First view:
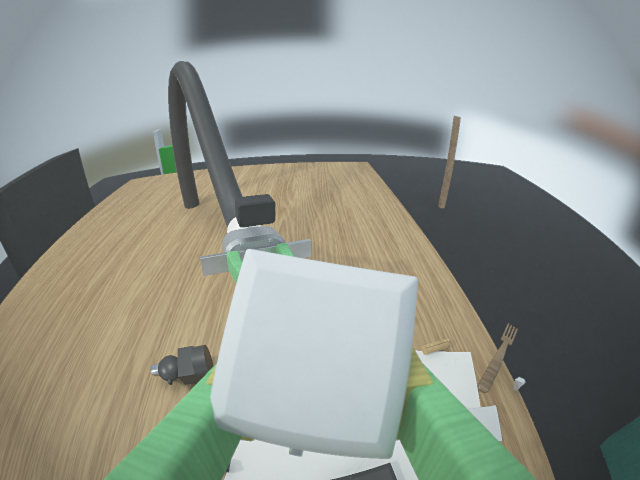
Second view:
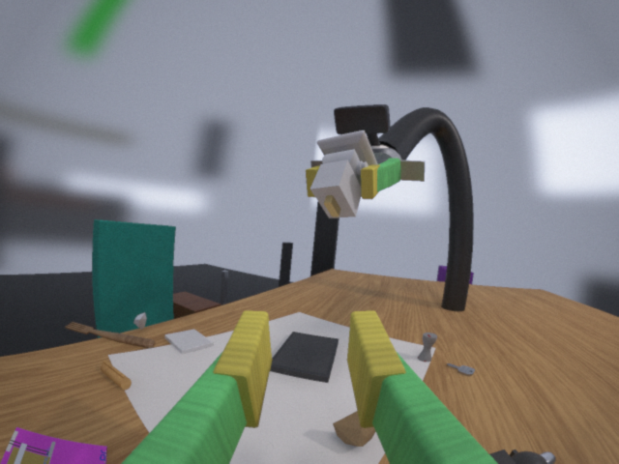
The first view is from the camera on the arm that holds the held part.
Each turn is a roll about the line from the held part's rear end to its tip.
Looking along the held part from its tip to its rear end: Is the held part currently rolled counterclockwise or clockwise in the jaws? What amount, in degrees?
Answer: 10.3° counterclockwise
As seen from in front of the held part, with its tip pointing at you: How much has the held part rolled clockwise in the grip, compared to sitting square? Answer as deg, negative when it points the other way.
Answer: -10.3
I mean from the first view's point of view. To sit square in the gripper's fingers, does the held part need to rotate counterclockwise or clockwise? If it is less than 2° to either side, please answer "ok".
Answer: Counterclockwise
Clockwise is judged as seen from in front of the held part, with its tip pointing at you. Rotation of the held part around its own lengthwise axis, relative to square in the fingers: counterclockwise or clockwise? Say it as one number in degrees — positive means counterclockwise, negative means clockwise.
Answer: +10.3
